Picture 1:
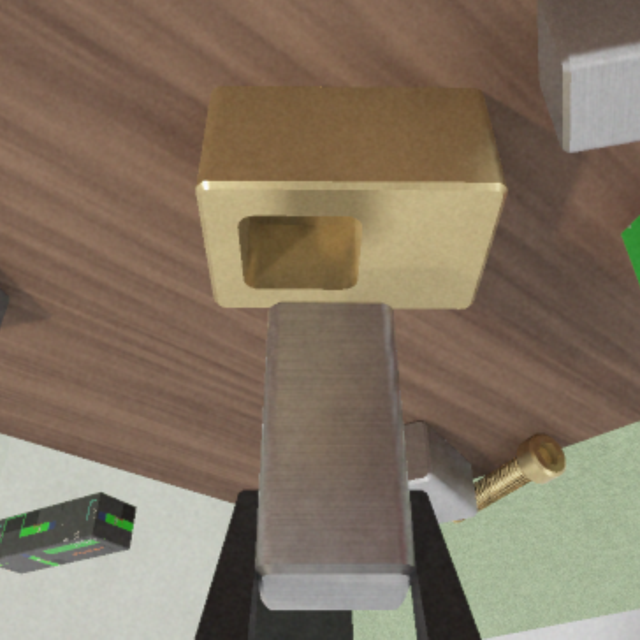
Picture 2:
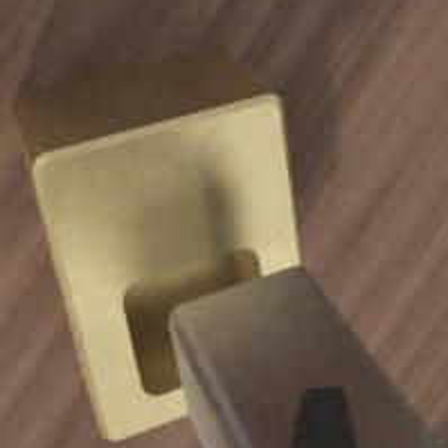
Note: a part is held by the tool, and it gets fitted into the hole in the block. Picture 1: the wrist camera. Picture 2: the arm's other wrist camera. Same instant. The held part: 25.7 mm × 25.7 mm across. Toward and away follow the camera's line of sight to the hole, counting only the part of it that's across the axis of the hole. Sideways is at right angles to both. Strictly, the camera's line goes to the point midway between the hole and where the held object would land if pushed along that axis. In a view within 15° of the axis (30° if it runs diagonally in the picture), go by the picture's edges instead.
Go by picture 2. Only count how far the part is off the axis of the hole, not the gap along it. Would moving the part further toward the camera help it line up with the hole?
No
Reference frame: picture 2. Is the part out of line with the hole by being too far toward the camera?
Yes
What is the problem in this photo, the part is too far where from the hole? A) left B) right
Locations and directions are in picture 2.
B
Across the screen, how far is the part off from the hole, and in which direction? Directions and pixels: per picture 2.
6 mm to the right
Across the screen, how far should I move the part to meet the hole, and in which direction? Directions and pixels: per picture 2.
6 mm to the left
